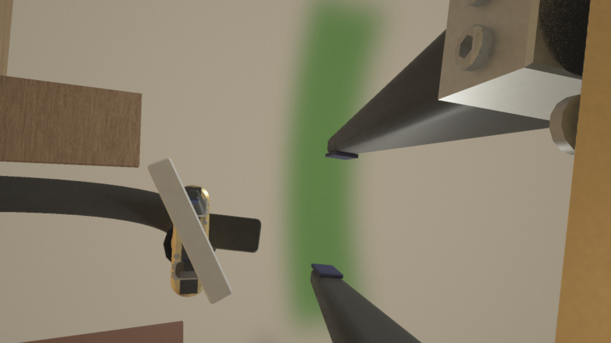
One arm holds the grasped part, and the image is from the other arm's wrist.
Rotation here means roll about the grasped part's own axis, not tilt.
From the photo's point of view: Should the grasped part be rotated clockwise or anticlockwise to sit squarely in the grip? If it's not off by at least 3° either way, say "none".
Clockwise
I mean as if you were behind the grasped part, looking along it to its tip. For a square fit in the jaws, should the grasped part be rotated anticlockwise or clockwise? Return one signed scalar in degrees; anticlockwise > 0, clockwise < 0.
26
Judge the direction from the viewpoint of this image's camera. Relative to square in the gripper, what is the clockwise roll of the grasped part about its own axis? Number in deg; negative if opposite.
-26
